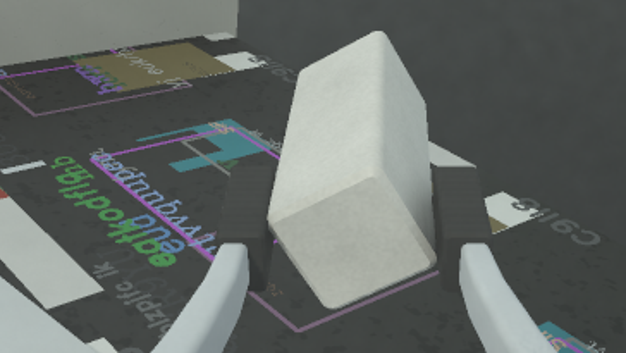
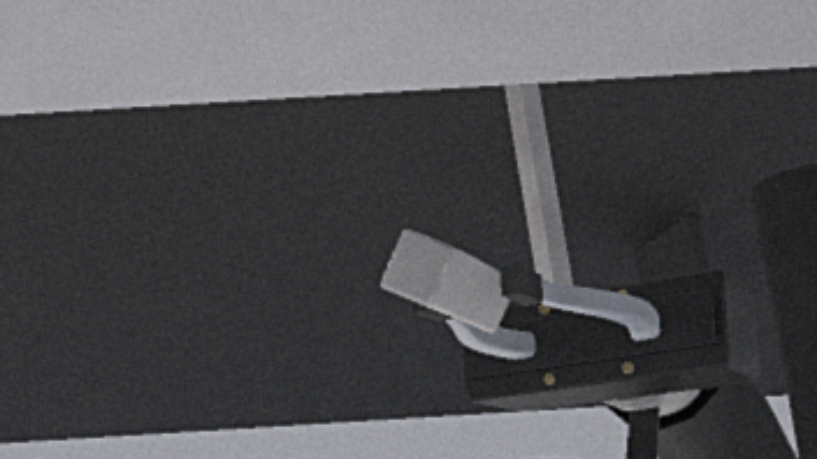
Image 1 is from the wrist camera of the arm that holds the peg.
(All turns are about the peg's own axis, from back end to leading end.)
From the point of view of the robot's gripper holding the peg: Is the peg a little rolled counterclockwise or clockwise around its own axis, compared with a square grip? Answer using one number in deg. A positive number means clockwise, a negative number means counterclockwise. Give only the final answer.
-29.7
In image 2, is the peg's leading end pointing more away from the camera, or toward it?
toward
